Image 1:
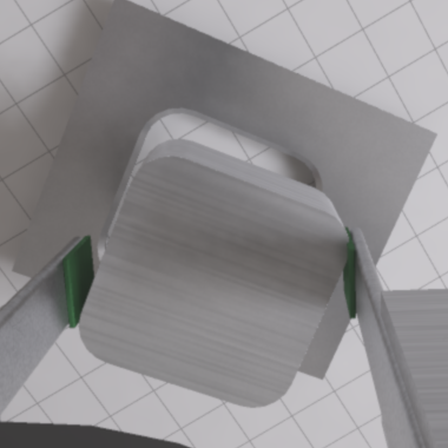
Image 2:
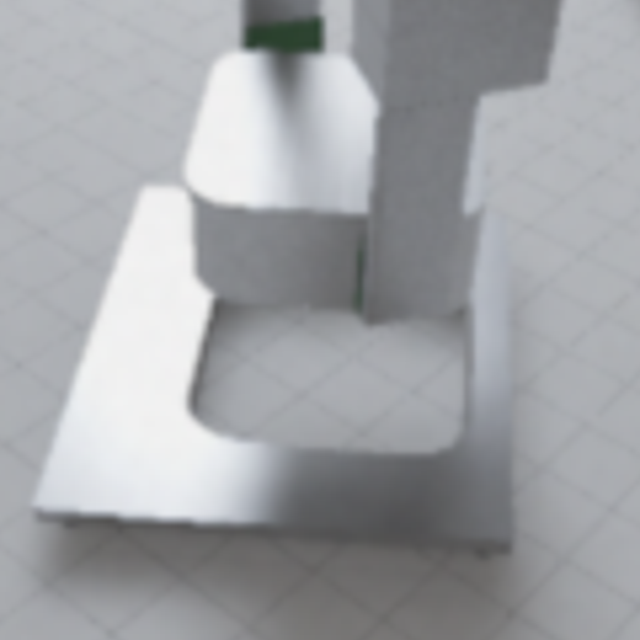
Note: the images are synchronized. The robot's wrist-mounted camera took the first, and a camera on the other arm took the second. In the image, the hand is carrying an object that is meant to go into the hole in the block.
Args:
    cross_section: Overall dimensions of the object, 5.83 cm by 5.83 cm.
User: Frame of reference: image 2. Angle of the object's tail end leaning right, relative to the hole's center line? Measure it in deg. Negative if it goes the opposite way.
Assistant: 1
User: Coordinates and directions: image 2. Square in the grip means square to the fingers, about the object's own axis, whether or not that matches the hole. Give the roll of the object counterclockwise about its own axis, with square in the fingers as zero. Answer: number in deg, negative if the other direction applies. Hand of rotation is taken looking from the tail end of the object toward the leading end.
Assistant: -24
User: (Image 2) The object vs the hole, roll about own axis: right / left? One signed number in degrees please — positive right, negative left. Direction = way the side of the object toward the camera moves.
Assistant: 1
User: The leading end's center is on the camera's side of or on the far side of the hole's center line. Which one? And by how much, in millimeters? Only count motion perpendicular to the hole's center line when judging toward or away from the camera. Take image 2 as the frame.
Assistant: 3 mm to the far side
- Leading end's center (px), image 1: (217, 255)
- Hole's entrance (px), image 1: (211, 219)
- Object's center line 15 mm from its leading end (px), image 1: (215, 274)
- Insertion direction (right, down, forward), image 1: [-0.10, -0.20, 0.97]
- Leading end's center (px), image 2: (339, 224)
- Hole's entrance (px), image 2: (336, 350)
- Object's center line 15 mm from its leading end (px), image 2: (342, 166)
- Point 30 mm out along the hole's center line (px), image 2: (338, 246)
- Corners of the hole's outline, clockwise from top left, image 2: (226, 262), (466, 280), (463, 451), (184, 431)
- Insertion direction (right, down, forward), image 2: [-0.07, 0.71, 0.70]
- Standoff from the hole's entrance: 34 mm
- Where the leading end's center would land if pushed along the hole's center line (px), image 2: (337, 342)
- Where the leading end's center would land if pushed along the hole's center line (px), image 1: (218, 222)
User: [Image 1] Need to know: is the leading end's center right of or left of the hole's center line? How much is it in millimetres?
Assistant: 3 mm right
